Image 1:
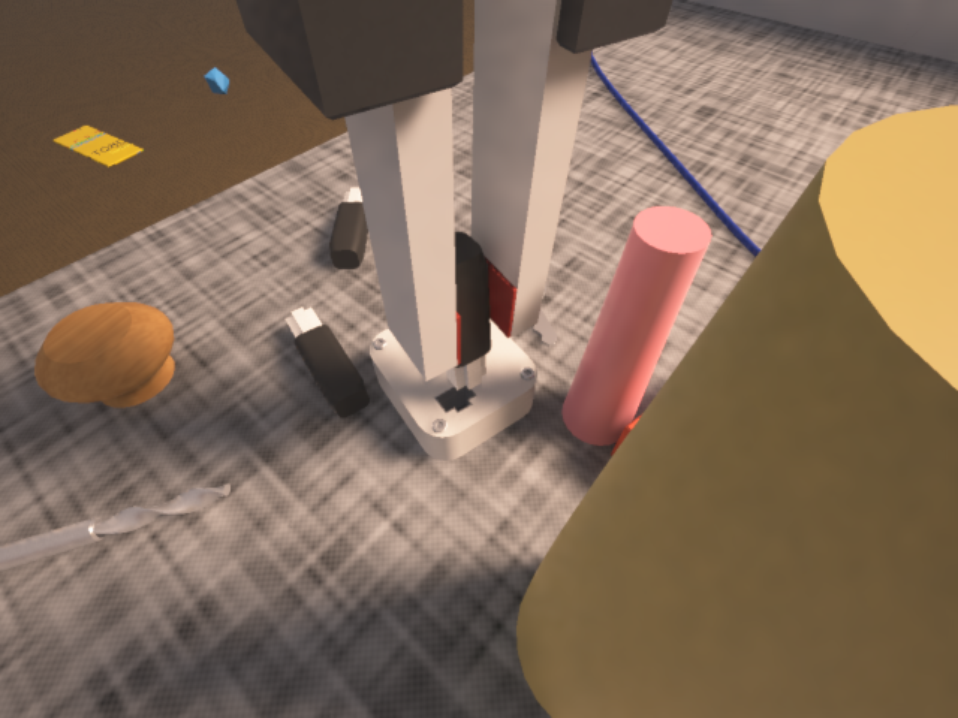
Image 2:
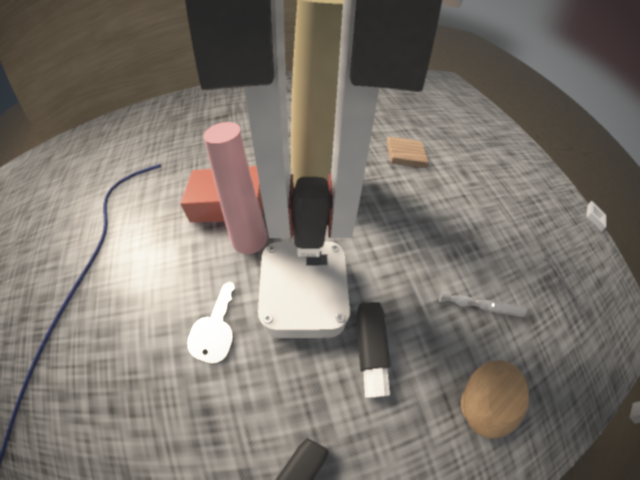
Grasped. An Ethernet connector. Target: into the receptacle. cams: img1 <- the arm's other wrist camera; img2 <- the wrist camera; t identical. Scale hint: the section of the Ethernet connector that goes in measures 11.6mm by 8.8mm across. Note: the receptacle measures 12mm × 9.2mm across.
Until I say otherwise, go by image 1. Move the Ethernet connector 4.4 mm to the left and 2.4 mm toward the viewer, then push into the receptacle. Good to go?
Not yet. Tilt the Ethernet connector's top 3 deg to the right and 2 deg toward the viewer, pivoting on its tip. Then make that move, and guide it straight in.

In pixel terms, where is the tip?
[466, 375]

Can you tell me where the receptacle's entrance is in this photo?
[455, 396]

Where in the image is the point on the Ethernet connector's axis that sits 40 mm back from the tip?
[456, 287]

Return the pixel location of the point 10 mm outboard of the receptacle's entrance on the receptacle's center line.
[454, 380]

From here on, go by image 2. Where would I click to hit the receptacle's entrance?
[316, 259]

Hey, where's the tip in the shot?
[308, 251]

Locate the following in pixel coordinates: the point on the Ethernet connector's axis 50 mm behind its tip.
[312, 191]

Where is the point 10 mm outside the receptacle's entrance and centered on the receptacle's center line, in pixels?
[317, 250]

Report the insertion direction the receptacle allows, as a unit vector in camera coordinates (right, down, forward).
[-0.04, 0.56, 0.83]

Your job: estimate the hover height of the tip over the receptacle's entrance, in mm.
8.8 mm

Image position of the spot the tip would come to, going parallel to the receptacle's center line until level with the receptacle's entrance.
[308, 259]

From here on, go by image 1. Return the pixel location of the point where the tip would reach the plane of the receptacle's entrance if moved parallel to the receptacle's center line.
[467, 390]

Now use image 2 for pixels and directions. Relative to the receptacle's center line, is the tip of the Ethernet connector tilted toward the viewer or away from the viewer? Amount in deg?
away, 3 deg
